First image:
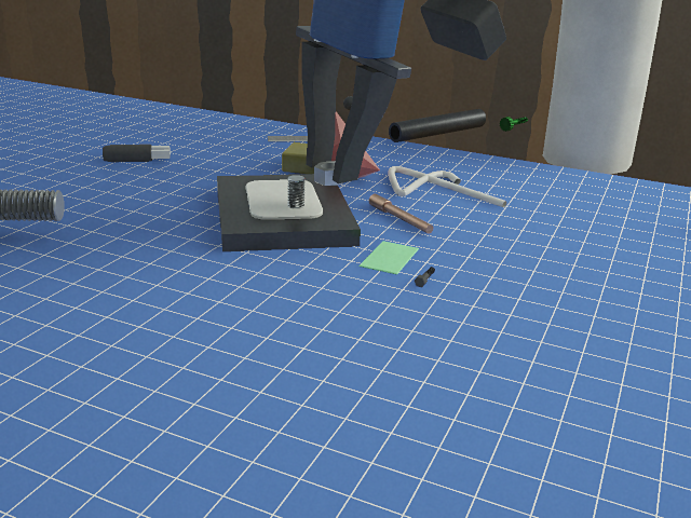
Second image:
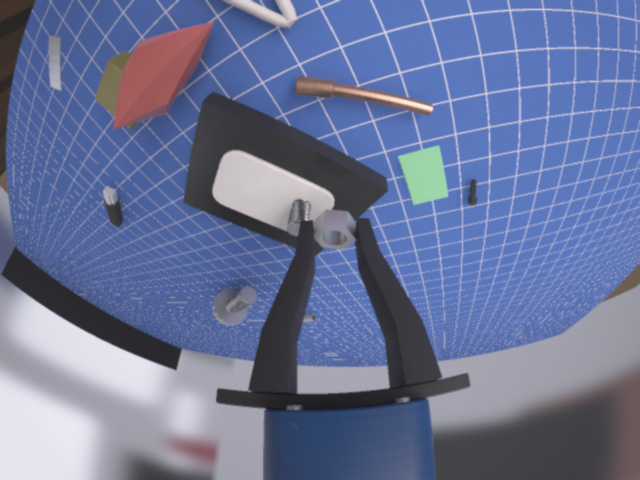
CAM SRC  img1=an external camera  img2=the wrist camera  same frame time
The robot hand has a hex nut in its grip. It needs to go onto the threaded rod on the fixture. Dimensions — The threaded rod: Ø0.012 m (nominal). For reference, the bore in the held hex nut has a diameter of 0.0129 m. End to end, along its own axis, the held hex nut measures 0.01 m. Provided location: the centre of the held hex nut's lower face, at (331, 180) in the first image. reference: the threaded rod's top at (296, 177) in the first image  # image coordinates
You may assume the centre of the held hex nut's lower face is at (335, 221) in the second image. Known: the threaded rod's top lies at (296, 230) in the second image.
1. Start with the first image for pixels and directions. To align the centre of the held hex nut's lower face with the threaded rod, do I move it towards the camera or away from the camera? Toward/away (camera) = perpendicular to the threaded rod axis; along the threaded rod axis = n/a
Away
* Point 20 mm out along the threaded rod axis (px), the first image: (296, 148)
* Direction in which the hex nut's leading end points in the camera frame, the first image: [0.01, 0.91, 0.42]
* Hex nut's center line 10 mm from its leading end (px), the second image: (334, 237)
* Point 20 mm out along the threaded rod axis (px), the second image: (290, 260)
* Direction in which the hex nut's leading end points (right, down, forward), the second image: [0.13, -0.81, 0.58]
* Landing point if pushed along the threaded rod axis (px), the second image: (336, 219)
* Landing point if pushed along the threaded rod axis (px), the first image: (331, 183)
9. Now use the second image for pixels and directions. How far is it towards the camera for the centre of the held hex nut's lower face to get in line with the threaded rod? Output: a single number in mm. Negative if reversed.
-14.4
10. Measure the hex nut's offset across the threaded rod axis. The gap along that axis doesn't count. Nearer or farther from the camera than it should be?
nearer
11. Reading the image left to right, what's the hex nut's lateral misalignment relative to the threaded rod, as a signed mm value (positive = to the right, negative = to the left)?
+20.3 mm
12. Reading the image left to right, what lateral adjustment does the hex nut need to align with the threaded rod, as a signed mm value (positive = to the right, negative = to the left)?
-20.3 mm
